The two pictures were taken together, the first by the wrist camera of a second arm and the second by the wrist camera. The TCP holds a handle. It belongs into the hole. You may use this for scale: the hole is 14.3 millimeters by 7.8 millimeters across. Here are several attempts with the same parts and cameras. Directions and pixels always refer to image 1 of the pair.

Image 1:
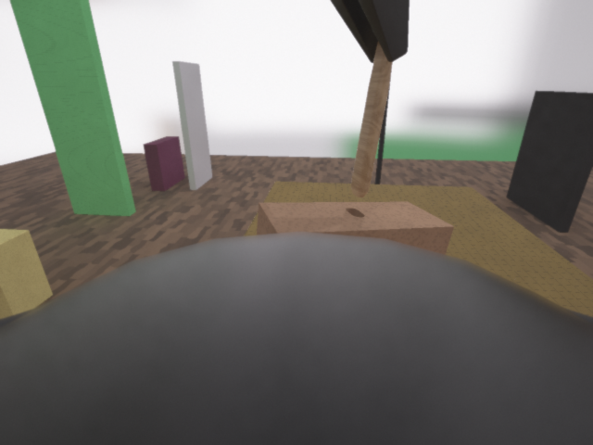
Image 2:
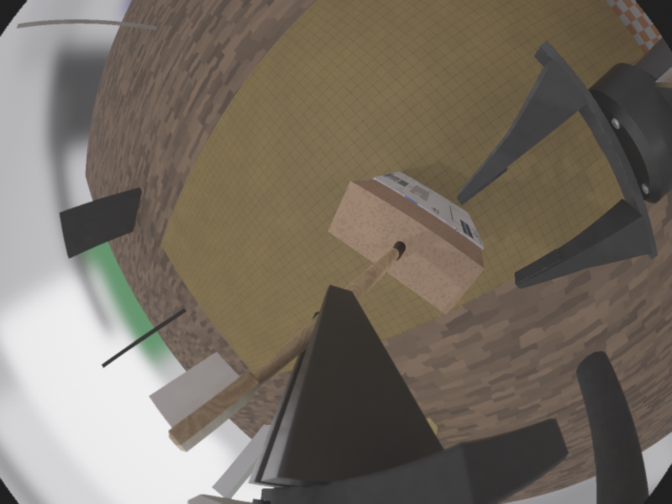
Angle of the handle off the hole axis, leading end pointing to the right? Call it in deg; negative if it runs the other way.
0

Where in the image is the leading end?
[358, 195]

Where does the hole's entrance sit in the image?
[354, 212]

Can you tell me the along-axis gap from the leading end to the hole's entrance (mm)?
10 mm

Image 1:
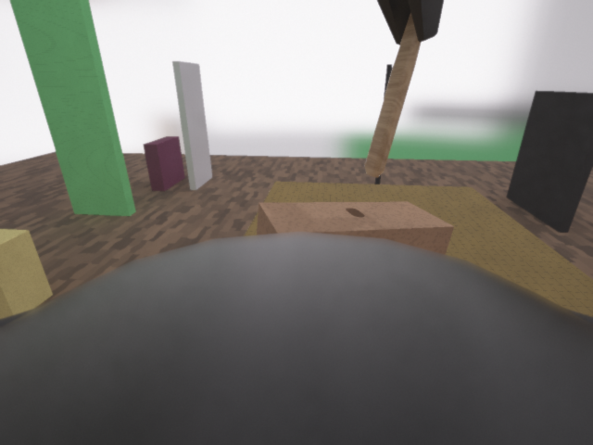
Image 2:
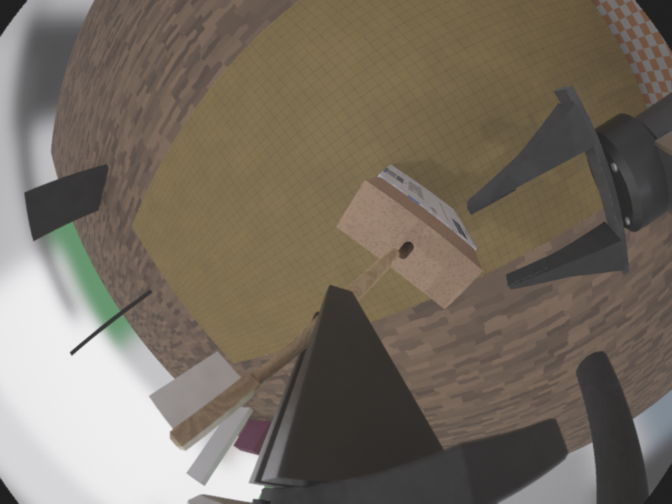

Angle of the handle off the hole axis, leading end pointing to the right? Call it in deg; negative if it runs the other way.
-5

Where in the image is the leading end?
[371, 175]

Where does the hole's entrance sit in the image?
[354, 212]

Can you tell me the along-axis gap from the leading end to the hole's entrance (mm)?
21 mm

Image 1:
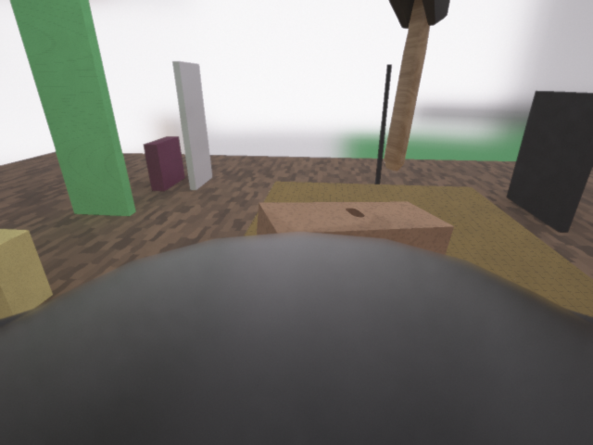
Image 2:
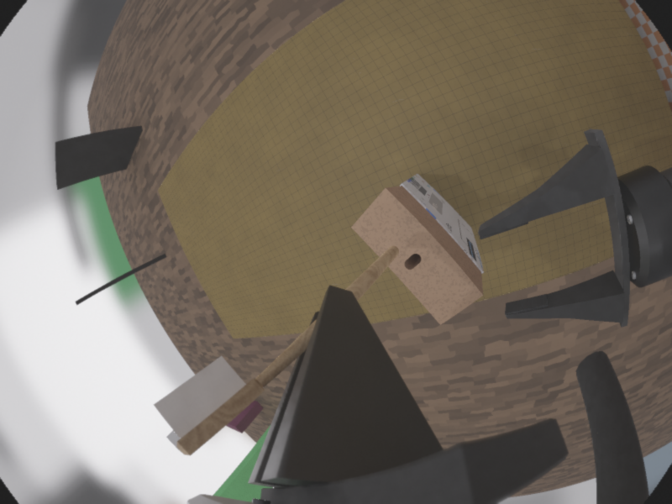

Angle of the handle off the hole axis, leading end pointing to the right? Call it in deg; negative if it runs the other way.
2

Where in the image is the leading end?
[392, 169]

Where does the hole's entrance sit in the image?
[354, 212]

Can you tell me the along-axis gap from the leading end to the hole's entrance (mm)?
26 mm

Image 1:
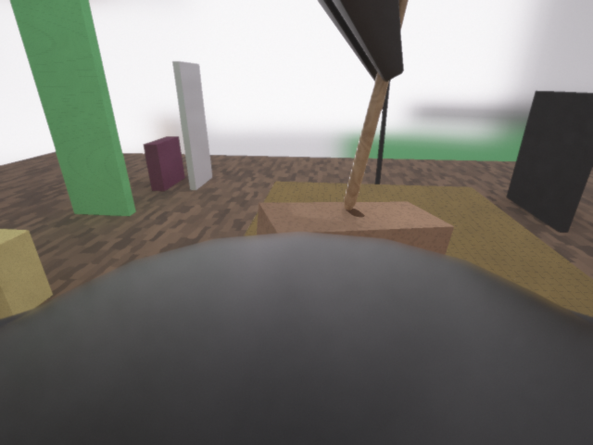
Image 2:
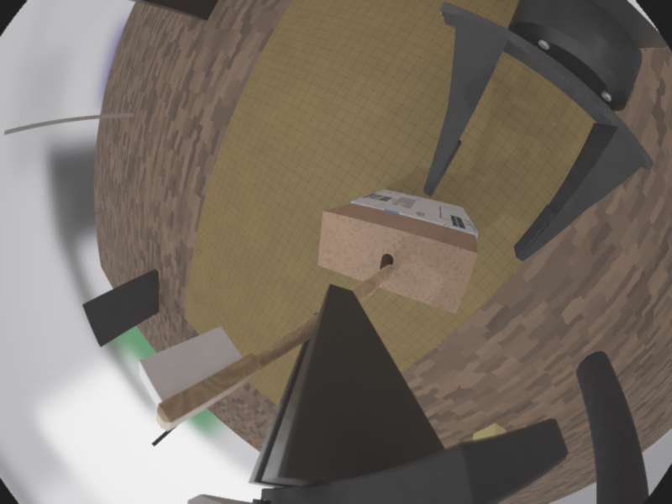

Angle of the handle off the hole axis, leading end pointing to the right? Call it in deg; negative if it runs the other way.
-4

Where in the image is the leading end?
[348, 206]

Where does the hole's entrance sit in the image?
[354, 212]

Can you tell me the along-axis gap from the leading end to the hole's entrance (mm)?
2 mm

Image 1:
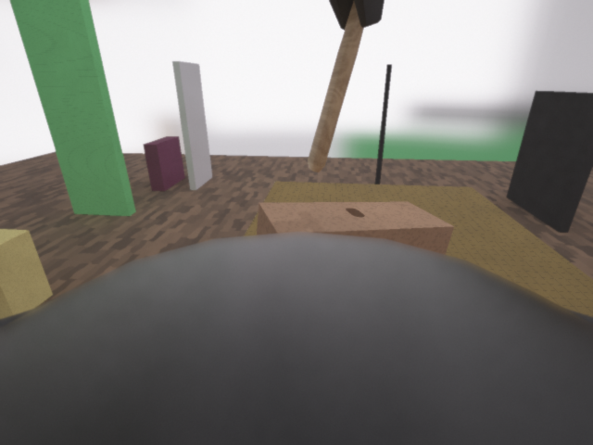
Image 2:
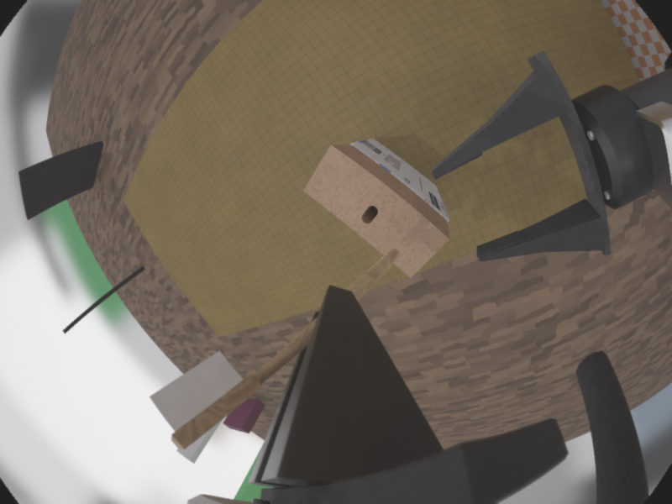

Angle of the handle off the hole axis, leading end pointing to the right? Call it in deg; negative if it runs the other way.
-8

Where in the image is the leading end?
[313, 170]

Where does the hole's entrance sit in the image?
[354, 212]

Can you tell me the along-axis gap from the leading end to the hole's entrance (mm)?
23 mm
